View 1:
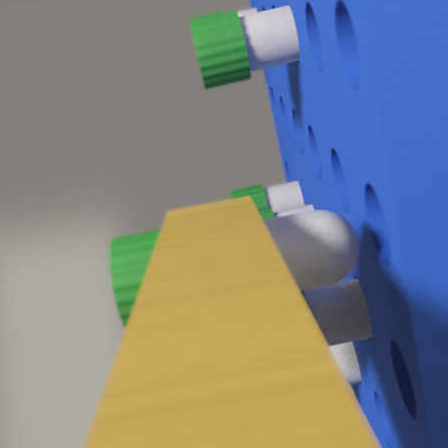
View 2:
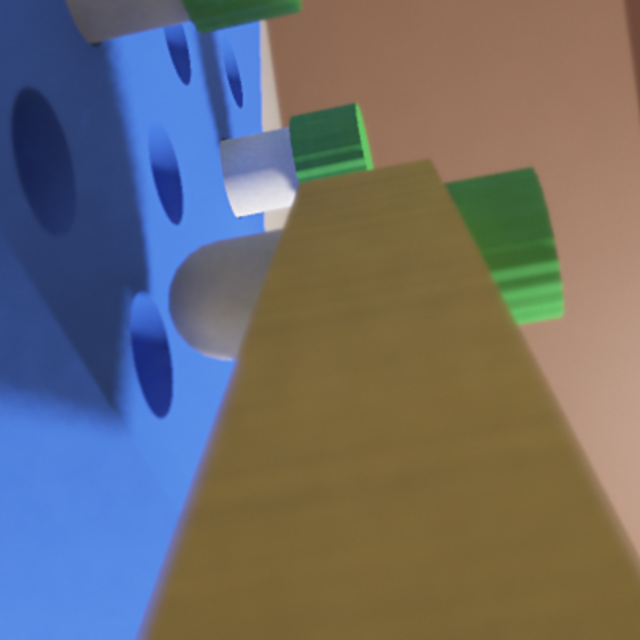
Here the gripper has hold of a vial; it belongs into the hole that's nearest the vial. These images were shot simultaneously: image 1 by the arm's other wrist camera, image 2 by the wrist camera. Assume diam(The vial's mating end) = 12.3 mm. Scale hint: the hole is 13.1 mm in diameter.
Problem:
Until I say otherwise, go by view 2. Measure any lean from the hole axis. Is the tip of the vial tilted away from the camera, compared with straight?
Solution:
No
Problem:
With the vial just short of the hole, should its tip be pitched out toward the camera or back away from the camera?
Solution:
Back away from the camera
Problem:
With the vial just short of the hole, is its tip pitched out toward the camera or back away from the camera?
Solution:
Out toward the camera
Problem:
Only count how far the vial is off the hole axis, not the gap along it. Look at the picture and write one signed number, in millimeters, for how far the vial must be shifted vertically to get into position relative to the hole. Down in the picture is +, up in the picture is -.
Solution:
+4.1 mm
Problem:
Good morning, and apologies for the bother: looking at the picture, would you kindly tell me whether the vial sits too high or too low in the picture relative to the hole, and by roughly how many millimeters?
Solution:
Too high, by 4.1 mm
